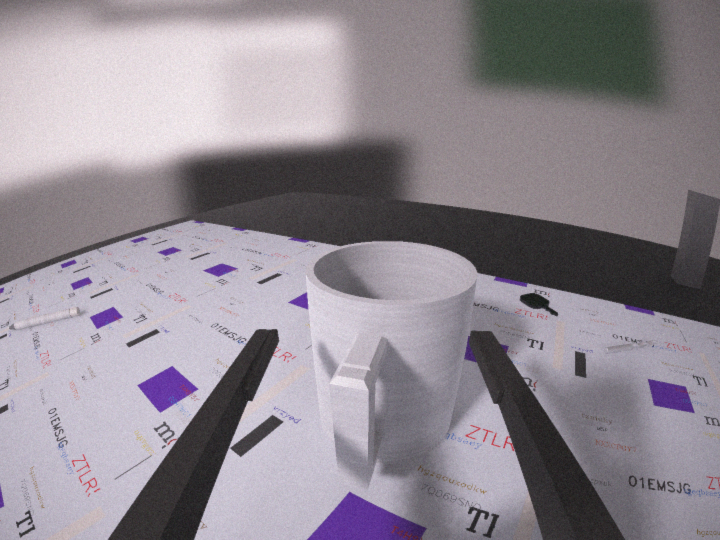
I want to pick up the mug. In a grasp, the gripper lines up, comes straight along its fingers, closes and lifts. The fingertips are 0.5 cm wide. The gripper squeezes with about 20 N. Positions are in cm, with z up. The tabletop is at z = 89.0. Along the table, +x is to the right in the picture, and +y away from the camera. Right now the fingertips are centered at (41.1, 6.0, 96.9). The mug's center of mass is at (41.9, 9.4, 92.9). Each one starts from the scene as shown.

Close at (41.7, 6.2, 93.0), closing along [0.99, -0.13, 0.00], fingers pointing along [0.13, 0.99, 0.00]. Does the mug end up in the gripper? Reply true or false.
true

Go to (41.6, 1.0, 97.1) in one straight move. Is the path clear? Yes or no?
Yes

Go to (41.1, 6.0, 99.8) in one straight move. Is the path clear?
Yes.

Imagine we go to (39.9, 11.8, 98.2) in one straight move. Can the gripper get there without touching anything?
No.

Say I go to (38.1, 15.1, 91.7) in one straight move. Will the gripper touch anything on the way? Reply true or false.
true
